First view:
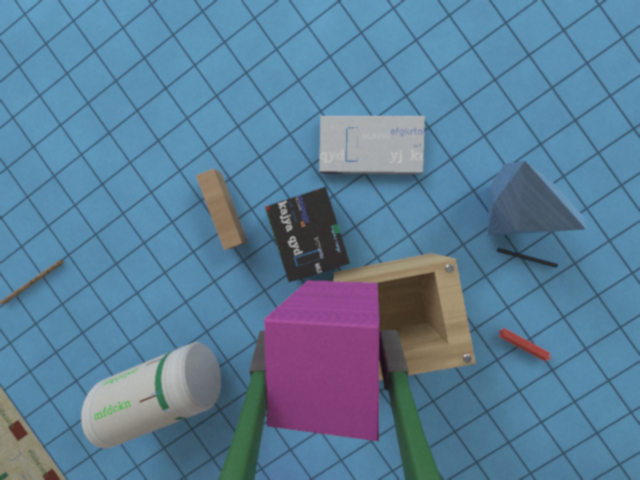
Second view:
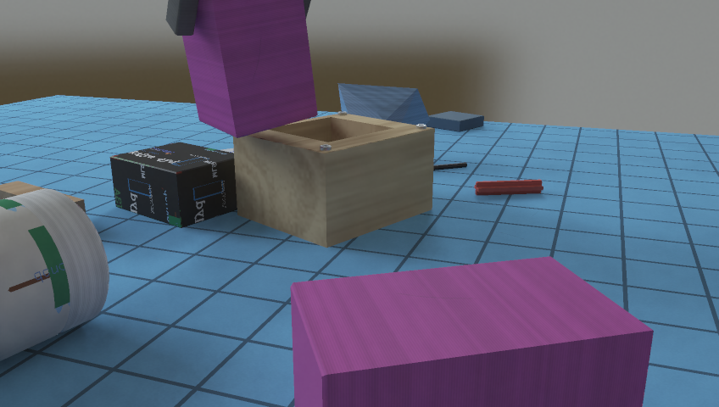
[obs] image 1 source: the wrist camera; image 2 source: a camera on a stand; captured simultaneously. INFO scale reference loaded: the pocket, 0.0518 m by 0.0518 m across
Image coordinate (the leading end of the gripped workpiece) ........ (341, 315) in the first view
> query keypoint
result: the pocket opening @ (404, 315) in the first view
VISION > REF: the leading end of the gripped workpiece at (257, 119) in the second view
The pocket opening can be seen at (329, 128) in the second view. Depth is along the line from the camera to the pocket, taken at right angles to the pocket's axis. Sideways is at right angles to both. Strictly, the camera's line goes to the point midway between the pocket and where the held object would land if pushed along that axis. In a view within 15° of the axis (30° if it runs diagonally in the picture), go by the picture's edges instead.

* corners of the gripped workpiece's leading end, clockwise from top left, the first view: (308, 281), (376, 283), (376, 350), (309, 345)
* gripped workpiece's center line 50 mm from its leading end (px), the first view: (330, 348)
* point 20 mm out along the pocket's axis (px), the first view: (411, 325)
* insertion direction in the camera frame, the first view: [0.05, -0.04, 1.00]
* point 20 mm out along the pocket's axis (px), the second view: (329, 92)
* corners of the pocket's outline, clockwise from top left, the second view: (264, 128), (331, 117), (394, 128), (328, 142)
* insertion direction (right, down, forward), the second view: [0.00, 0.95, 0.30]
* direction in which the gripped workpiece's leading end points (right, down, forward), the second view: [0.10, 0.91, 0.39]
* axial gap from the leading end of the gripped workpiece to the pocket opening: 9 mm
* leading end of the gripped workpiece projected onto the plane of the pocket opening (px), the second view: (258, 136)
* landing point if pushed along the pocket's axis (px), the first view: (341, 311)
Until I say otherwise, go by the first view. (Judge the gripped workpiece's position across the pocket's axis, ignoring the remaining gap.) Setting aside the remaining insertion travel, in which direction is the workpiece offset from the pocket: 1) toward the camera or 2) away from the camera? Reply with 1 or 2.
1
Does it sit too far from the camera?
No.
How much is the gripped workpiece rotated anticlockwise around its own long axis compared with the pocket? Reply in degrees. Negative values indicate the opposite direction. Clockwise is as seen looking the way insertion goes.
-11
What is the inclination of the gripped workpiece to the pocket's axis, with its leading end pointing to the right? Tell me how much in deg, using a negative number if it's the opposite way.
8
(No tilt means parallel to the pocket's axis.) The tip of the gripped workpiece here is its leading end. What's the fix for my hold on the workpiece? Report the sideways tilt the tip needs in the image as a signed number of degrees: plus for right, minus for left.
-8°
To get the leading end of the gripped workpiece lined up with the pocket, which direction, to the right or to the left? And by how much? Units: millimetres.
right, 39 mm
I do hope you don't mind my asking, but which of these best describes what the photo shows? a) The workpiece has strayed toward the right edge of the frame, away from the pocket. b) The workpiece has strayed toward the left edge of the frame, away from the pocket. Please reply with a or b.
b
